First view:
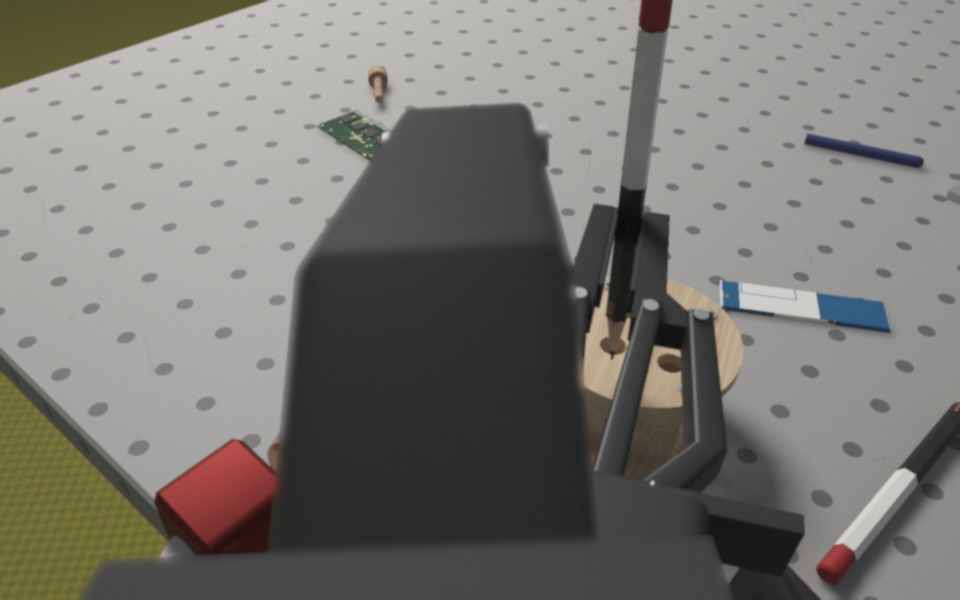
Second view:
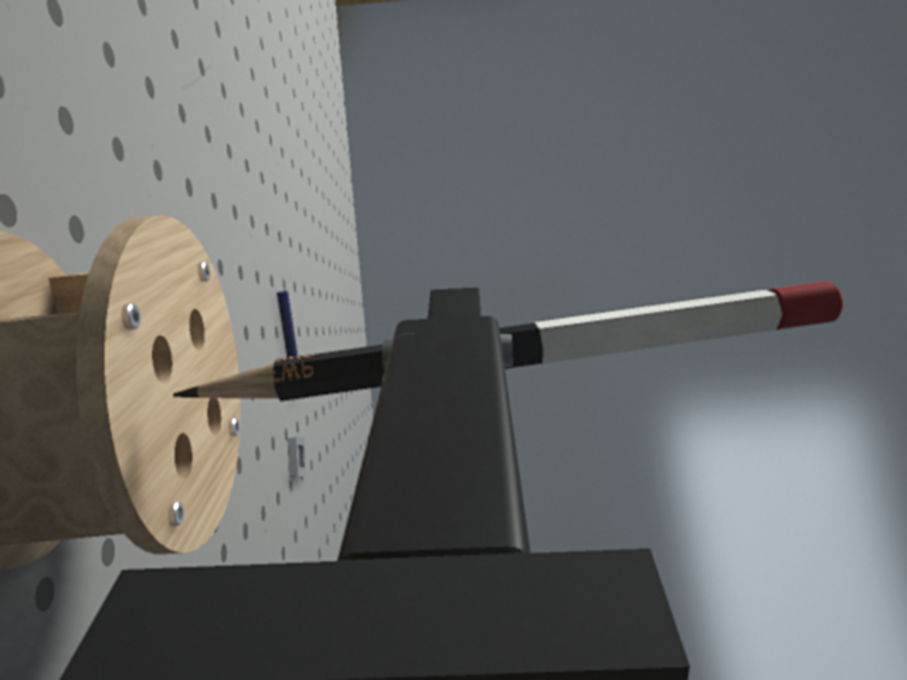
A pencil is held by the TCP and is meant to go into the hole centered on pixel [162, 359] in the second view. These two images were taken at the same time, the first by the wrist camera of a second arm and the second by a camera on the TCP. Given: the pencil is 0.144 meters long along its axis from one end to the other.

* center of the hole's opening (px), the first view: (613, 345)
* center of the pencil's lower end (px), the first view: (611, 359)
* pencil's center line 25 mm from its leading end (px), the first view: (618, 308)
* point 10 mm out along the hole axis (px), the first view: (615, 327)
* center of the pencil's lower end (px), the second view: (173, 395)
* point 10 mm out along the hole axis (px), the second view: (206, 355)
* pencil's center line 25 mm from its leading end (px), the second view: (293, 378)
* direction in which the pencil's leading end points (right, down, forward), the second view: [-0.99, 0.14, -0.06]
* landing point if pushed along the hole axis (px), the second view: (138, 398)
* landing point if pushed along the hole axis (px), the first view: (609, 372)
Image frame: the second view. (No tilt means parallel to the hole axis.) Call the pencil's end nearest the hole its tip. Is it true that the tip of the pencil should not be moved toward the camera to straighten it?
Yes
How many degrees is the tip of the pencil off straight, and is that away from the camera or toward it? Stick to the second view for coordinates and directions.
3°, toward the camera
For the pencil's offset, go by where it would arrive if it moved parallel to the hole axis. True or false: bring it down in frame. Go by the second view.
False
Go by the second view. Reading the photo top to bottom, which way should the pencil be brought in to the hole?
Toward the top
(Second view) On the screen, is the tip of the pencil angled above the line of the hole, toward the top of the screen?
No
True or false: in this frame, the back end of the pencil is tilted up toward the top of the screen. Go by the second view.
True
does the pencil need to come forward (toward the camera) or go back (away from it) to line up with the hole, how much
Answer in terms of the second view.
back, 14 mm
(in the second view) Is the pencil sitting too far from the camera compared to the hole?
No
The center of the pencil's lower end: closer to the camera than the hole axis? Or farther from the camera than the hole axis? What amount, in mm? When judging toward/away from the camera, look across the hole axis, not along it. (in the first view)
16 mm closer
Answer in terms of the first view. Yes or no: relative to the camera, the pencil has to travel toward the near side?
No
